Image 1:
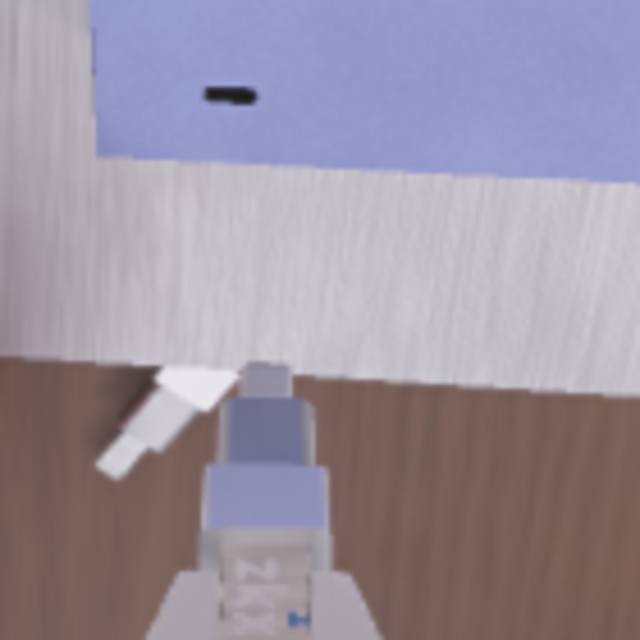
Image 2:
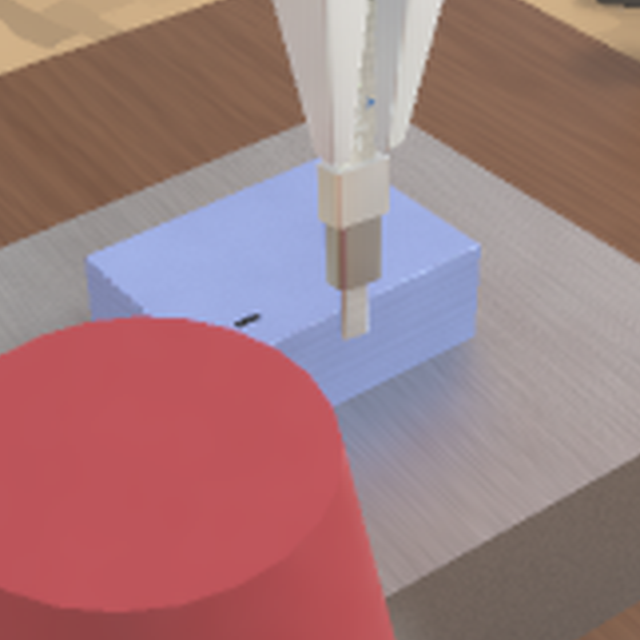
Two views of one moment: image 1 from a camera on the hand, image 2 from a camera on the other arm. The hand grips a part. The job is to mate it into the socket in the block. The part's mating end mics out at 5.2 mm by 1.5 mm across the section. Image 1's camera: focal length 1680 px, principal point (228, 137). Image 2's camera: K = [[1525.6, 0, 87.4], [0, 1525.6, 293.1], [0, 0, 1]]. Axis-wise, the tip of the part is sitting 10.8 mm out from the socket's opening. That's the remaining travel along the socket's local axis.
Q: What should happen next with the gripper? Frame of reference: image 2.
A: Tilt the part's back end 9° closer to the camera, pivoting on its tip. Shift the part 19.1 mm left and 17.9 mm farther from the camera. Then push it straight in.
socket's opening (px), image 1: (230, 95)
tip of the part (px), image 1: (266, 368)
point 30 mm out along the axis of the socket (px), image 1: (189, 256)
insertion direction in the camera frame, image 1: [0.12, -0.48, 0.87]
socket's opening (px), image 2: (247, 320)
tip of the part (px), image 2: (353, 334)
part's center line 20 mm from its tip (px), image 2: (353, 231)
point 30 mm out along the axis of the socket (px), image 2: (242, 188)
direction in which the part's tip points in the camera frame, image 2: [0.08, 0.88, 0.46]
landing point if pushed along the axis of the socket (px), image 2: (353, 382)
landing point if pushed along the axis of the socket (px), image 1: (276, 308)

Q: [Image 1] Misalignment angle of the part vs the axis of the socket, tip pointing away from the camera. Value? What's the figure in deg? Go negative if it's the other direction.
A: 9

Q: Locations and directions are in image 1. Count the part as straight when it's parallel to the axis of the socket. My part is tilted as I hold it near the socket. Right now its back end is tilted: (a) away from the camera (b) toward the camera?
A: b
